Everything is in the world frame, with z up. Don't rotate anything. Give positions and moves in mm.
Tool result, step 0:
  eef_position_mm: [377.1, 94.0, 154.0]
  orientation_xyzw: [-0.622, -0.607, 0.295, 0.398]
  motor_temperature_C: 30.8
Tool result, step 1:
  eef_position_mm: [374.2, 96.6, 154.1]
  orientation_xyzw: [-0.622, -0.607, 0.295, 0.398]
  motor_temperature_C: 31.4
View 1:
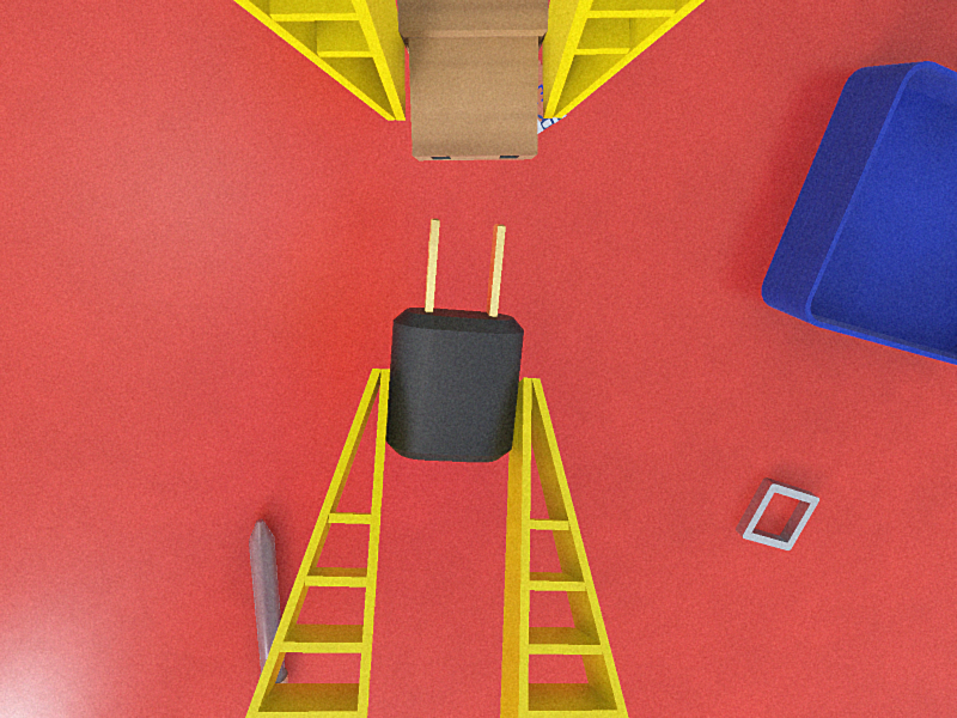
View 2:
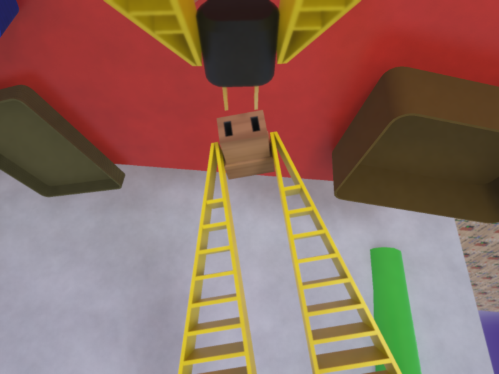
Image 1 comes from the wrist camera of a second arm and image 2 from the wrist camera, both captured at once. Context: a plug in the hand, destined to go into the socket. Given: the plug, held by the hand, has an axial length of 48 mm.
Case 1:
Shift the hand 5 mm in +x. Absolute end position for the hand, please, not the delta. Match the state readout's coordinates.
[379.2, 96.6, 154.1]

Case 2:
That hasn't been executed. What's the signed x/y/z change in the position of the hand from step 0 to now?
[-2.9, 2.6, 0.1]

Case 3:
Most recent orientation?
[-0.622, -0.607, 0.295, 0.398]

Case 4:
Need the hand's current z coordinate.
154.1
